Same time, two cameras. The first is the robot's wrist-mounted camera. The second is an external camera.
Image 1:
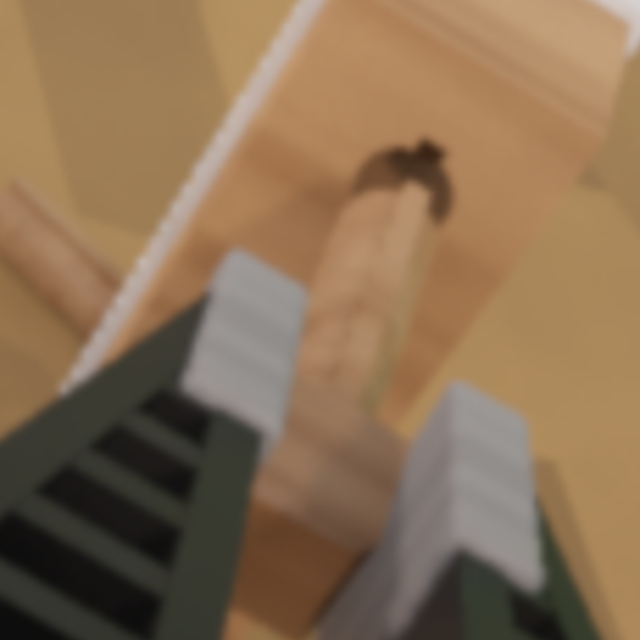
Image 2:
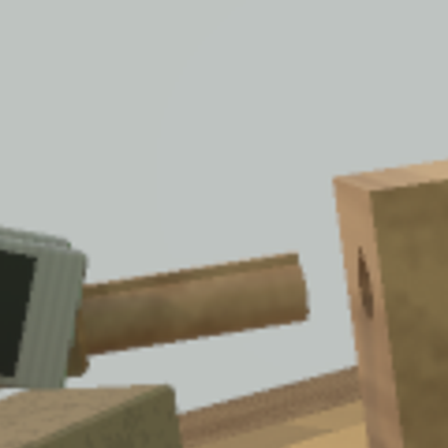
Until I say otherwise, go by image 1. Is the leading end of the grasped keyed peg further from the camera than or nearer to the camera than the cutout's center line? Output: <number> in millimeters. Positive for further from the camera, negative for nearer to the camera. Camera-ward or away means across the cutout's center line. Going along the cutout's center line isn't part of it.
-1.0

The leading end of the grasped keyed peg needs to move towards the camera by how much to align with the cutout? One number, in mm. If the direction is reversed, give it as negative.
-1.0

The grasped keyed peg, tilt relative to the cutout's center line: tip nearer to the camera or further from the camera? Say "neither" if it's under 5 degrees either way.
neither
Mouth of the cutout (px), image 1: (403,192)
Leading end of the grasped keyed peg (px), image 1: (387,234)
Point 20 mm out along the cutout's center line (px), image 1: (356,318)
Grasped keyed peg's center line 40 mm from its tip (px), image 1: (276,529)
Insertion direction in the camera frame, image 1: [0.17, -0.44, 0.88]
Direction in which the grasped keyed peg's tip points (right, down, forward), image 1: [0.17, -0.44, 0.88]
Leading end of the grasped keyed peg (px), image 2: (301,291)
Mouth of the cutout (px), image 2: (365,288)
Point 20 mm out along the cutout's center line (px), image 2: (219,311)
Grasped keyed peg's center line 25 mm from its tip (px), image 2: (117,320)
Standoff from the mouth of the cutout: 8.6 mm
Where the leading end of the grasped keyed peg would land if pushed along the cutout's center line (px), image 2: (364,281)
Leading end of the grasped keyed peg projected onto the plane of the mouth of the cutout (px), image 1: (406,183)
